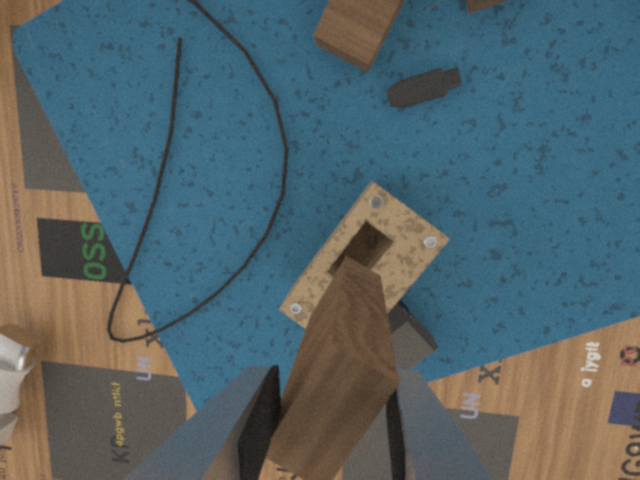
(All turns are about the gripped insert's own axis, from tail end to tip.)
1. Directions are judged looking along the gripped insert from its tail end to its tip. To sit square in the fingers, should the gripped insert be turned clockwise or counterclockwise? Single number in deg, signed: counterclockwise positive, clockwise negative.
31

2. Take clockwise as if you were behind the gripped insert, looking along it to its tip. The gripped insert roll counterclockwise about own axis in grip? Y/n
No

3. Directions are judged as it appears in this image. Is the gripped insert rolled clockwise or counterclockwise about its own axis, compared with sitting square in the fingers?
Clockwise

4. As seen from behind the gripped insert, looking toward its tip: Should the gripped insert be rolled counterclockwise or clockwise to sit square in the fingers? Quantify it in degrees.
Counterclockwise, 31°
